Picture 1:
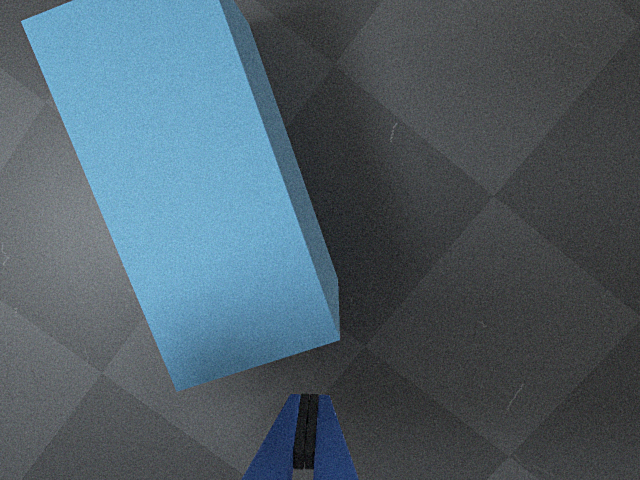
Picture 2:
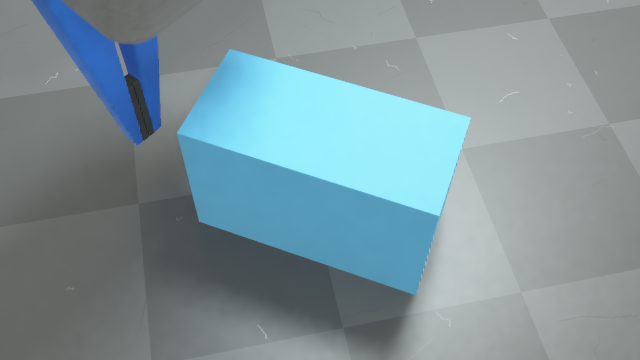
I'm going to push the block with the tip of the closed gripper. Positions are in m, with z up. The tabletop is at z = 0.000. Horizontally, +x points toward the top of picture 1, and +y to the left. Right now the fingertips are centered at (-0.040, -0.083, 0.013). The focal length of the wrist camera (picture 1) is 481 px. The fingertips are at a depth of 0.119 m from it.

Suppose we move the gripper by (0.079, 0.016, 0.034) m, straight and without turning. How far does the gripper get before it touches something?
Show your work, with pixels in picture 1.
Path of the gripper's tip: (309, 401) to (190, 22)
Height above the table: 0.013 m to 0.047 m
After 0.021 m, a finger hits the block at (239, 369).
Answer: About 0.021 m

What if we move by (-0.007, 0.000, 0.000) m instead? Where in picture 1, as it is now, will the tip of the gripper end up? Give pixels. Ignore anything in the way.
(309, 427)

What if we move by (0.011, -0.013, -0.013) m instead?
(361, 338)
